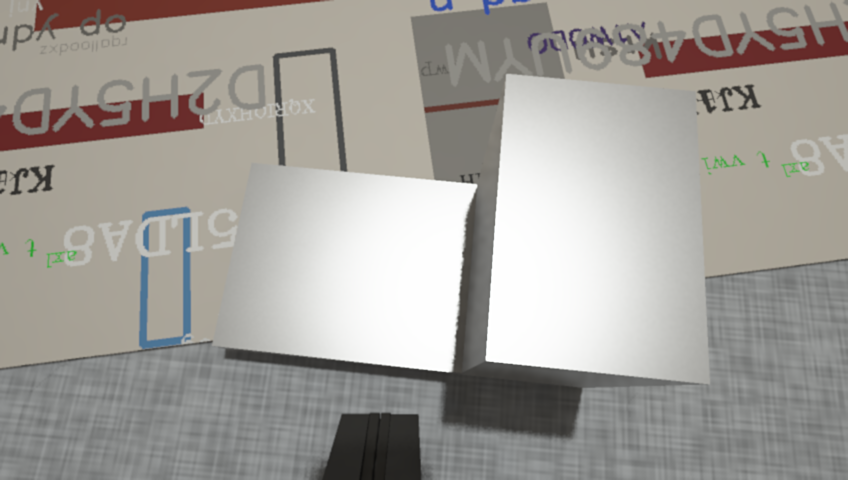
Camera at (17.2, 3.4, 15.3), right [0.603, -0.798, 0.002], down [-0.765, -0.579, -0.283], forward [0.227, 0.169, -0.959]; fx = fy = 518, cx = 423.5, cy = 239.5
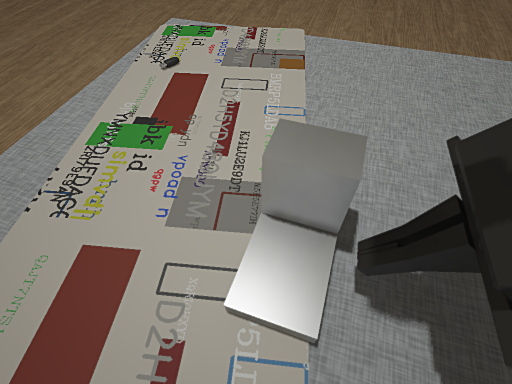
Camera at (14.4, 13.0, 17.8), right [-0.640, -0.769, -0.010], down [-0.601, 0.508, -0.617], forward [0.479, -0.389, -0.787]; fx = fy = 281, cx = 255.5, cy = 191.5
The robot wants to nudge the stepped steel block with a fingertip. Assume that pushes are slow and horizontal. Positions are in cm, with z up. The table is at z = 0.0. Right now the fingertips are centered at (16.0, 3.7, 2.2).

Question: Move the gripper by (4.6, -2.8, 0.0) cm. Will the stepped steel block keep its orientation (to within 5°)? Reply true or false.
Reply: false

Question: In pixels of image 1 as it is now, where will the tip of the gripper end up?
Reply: (584, 341)

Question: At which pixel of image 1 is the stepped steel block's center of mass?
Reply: (496, 262)
